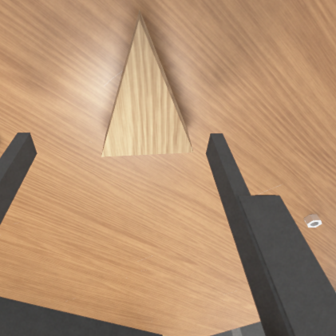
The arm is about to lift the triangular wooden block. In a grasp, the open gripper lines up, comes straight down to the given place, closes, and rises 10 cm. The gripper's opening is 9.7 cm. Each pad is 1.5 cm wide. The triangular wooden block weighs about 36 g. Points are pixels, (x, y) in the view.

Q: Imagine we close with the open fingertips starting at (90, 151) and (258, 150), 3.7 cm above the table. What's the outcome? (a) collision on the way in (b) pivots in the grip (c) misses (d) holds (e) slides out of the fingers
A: c
